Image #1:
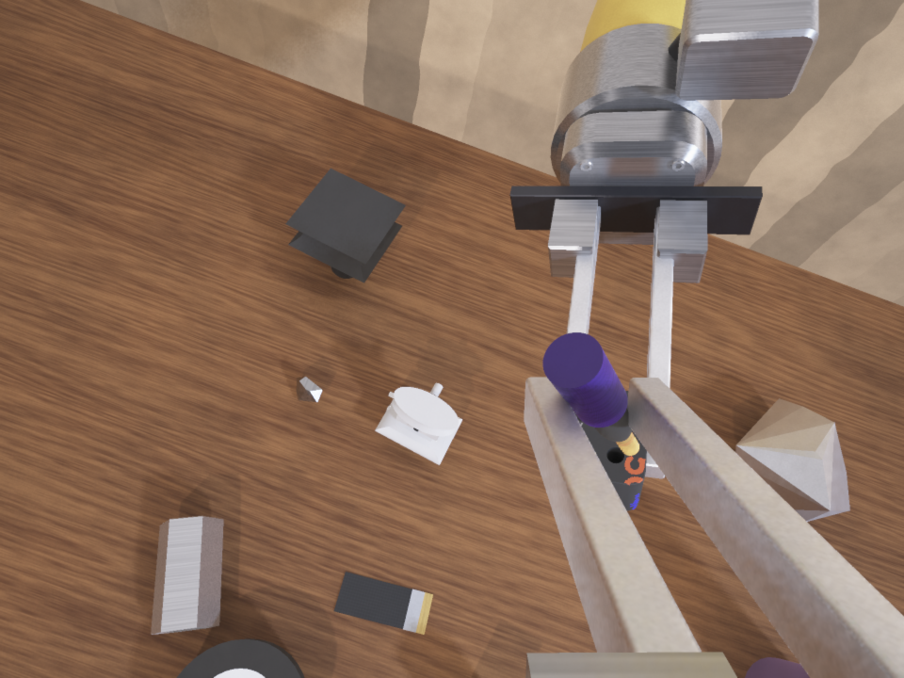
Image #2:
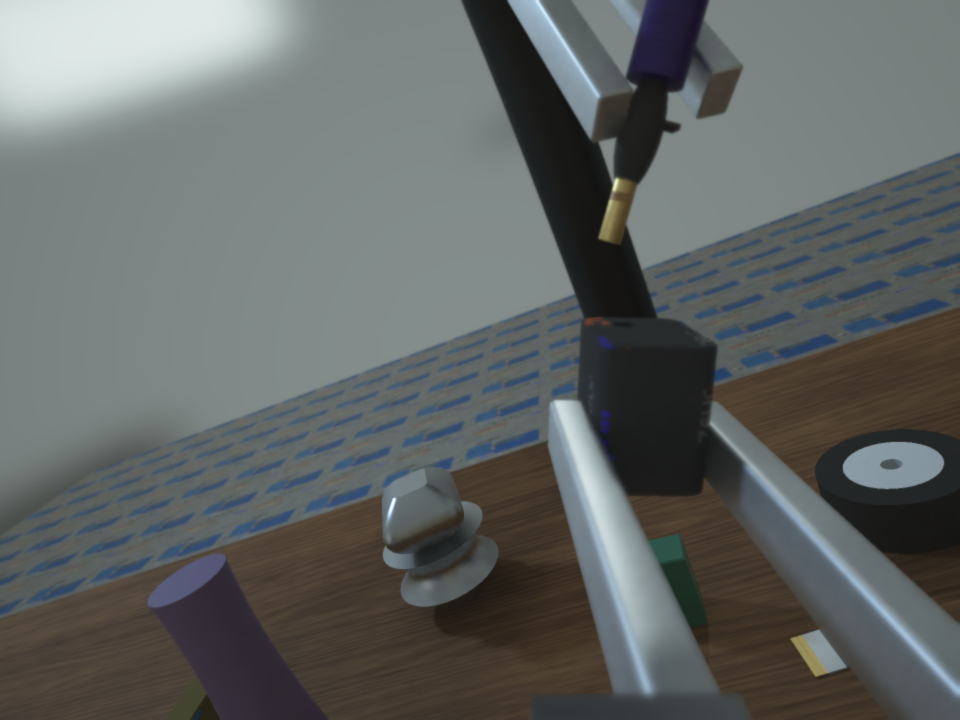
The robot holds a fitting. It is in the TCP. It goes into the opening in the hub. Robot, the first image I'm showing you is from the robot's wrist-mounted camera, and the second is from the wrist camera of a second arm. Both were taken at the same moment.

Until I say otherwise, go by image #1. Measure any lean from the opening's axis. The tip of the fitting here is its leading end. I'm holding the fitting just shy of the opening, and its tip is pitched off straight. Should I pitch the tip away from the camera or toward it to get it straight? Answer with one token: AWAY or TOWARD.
TOWARD
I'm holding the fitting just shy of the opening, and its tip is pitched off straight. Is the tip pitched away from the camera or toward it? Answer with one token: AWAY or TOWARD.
AWAY
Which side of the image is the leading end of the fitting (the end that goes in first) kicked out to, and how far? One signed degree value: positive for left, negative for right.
-14°
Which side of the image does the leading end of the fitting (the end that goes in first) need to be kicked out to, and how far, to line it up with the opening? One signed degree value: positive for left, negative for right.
14°
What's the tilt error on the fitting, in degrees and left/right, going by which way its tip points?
14° right
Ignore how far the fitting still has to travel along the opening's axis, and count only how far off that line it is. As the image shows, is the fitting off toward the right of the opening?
Yes
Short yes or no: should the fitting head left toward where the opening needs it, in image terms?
Yes
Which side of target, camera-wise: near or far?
Near.
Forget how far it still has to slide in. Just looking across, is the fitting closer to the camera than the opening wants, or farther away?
closer
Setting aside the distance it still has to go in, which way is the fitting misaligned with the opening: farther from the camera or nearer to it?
Nearer
